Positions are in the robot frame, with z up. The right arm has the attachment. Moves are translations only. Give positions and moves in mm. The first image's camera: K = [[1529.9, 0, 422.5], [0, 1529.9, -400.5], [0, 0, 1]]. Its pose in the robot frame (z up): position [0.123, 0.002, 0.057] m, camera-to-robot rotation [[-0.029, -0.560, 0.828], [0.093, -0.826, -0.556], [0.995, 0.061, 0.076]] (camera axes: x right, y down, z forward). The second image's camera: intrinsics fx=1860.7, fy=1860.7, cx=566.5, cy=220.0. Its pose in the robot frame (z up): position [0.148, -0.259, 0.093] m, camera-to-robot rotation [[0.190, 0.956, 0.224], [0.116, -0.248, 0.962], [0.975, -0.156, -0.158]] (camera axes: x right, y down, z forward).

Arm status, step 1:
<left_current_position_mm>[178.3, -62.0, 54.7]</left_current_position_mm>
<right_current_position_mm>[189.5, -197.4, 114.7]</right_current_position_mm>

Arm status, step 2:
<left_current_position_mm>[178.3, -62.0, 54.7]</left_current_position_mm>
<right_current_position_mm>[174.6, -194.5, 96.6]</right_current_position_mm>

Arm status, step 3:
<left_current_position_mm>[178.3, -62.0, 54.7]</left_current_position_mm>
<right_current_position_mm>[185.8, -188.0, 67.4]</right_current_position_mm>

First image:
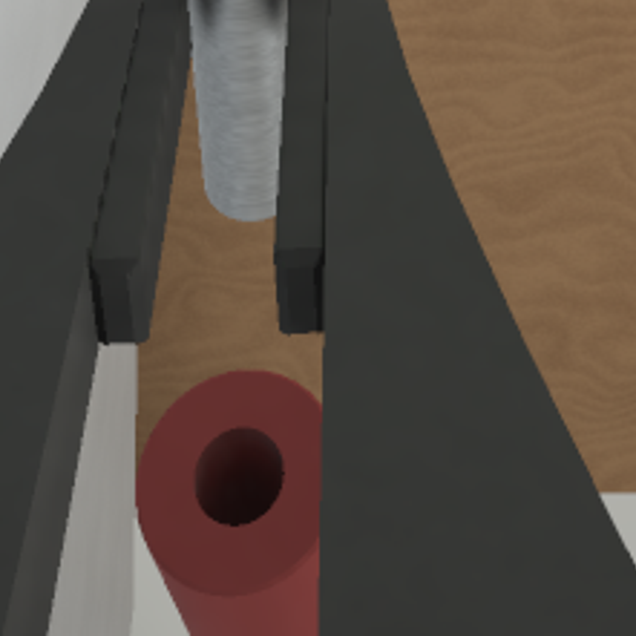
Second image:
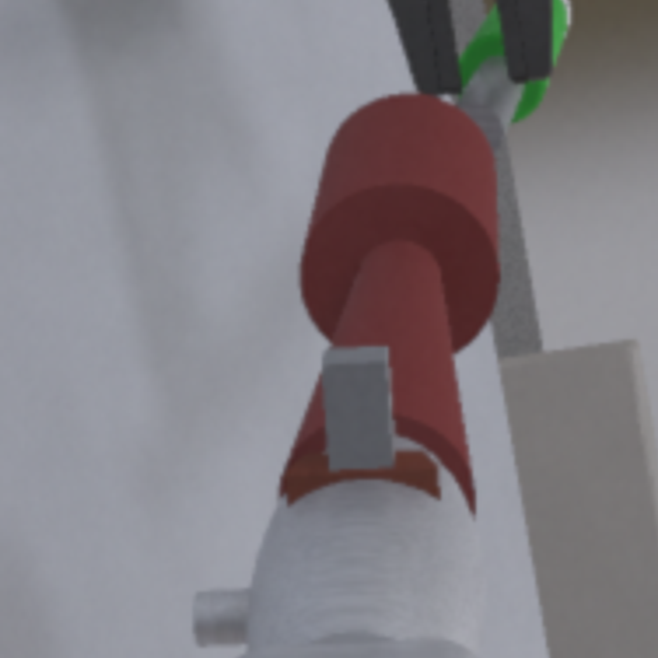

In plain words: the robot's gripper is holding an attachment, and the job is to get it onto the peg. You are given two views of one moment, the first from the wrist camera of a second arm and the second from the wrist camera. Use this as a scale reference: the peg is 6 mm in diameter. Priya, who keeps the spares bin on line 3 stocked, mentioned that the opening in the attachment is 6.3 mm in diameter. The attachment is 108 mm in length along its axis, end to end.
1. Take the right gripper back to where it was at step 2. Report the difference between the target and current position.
[-11.2, -6.5, 29.2]
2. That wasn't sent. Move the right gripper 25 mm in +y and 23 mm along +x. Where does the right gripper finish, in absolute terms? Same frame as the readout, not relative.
[208.8, -163.0, 67.4]
